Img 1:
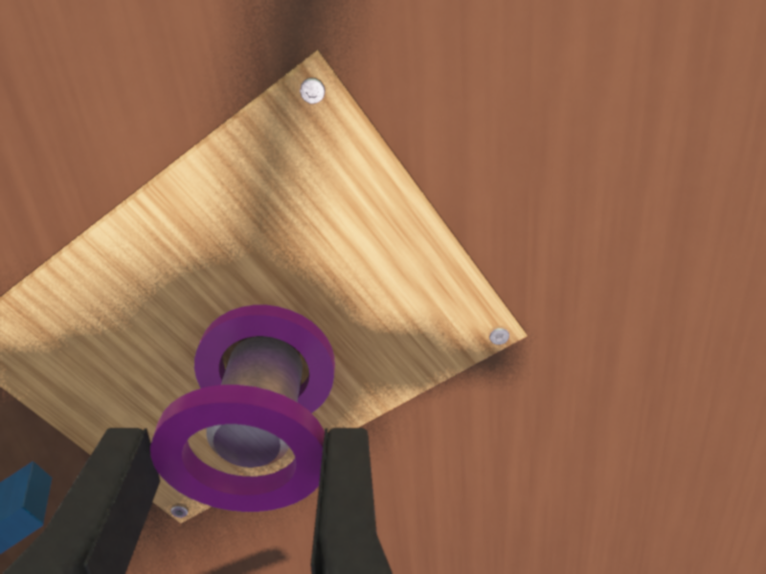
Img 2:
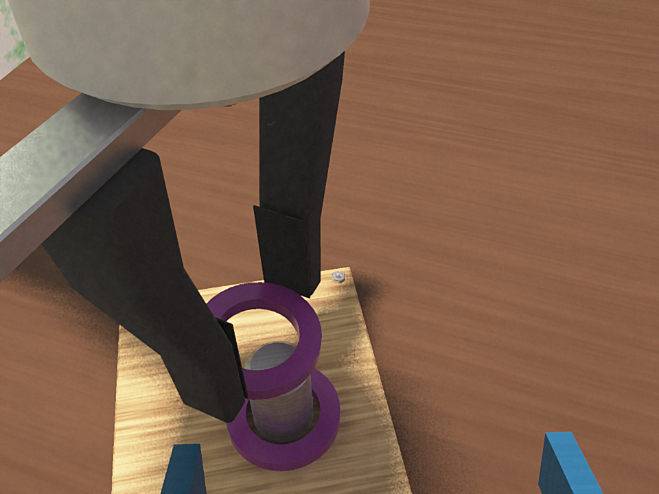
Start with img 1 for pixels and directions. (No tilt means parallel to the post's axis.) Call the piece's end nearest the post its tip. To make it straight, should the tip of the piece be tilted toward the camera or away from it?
The tip should be tilted 6° away from the camera.

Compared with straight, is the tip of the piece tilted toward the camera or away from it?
The tip is tilted 6° toward the camera.

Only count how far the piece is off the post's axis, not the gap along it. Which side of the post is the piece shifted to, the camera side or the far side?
The camera side, 6 mm.

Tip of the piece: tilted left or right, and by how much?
Left by 2°

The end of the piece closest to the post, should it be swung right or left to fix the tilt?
It should be swung right.
